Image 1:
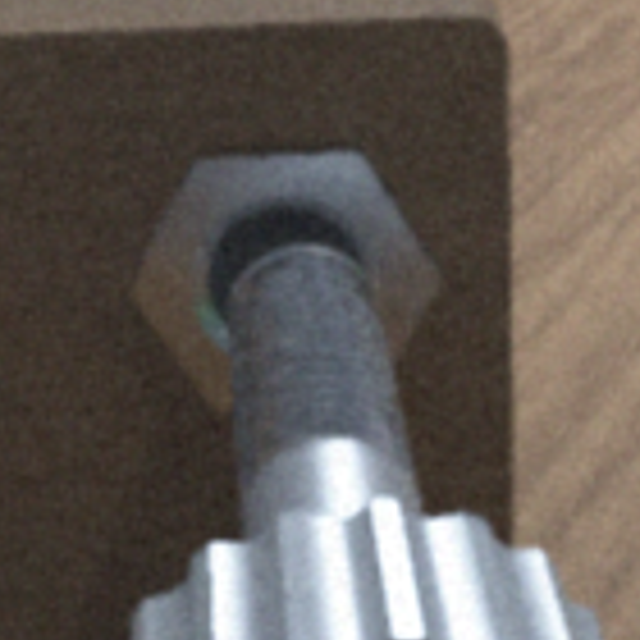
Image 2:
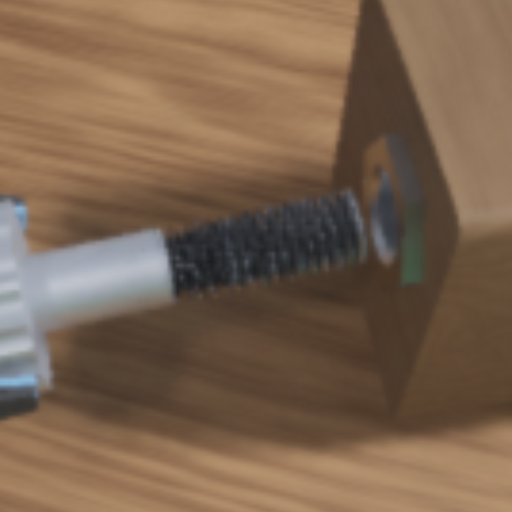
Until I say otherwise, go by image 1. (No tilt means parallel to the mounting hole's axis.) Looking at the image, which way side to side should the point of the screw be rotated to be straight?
Right
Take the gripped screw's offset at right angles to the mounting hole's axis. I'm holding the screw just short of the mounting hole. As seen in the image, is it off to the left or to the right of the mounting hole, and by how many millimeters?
To the right, 2.4 mm
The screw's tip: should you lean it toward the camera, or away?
away
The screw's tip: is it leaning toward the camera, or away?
toward
